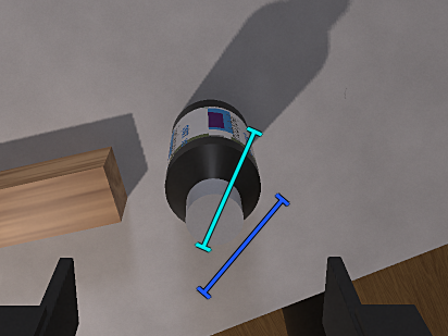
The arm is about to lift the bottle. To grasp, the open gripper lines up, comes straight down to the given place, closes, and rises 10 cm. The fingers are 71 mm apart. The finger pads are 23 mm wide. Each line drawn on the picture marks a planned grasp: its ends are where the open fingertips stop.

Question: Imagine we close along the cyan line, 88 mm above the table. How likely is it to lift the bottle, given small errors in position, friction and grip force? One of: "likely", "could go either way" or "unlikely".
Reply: likely
